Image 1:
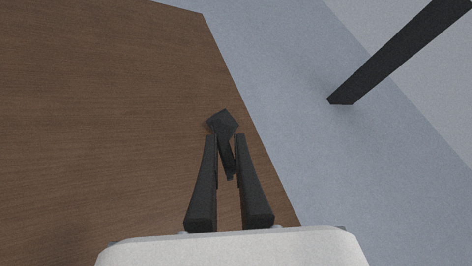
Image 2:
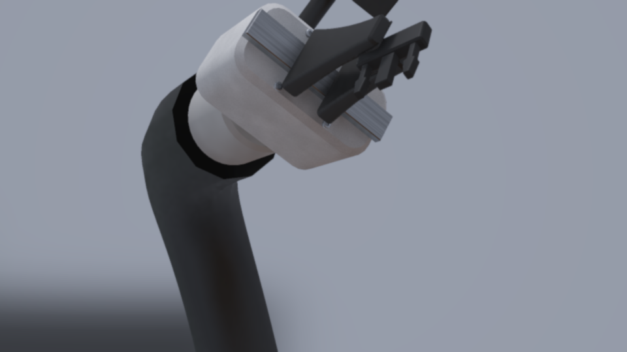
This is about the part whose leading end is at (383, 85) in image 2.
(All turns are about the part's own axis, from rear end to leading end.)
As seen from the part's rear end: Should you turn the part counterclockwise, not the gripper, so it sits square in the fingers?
No
